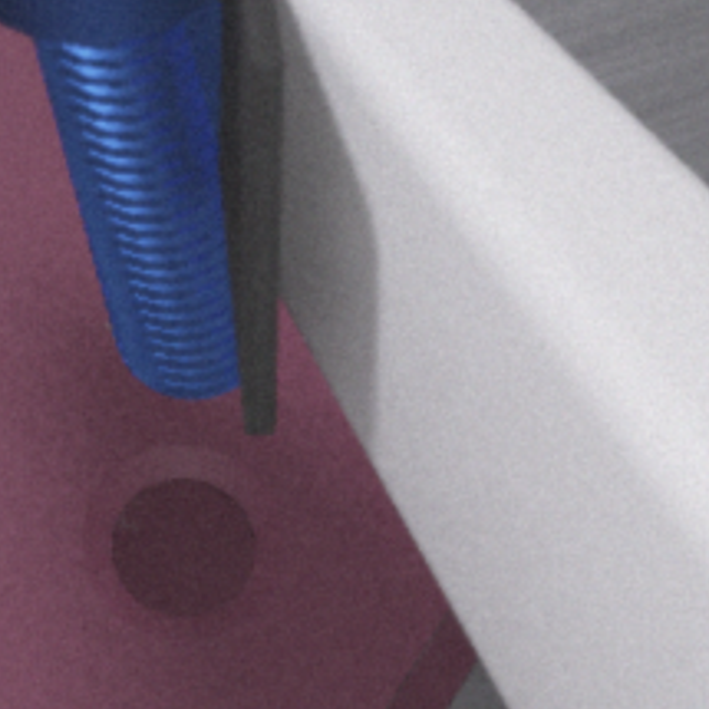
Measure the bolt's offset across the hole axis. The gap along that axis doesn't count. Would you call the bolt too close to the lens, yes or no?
Yes

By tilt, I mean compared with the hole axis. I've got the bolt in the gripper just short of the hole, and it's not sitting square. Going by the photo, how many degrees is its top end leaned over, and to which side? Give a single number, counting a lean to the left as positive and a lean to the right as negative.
8°

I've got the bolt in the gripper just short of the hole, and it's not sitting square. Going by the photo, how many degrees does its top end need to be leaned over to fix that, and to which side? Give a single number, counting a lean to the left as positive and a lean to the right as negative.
-8°
